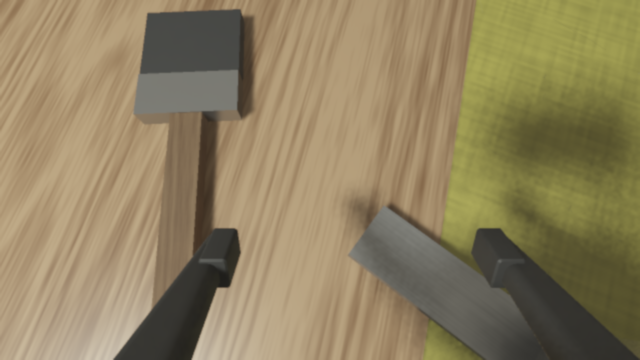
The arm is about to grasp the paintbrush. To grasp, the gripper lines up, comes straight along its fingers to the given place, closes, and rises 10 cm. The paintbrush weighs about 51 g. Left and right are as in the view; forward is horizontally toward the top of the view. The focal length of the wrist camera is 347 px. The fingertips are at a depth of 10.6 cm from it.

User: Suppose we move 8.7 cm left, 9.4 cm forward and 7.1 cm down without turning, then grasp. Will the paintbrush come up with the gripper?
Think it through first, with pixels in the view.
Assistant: Open fingertips: (130, 93) and (251, 93)
Their height above the table: 1.0 cm
Way in: clear.
The fingers overlap it by 0.8 cm from their tips.
Width at the pads: 5.8 cm
Once gripped, the pads press on it head-on.
Weight: about 51 g
Center of mass: (189, 113)
The pads can hold that.
Answer: Yes

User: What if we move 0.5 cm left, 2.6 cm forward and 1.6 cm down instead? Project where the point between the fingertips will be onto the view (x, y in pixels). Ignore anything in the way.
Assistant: (337, 176)
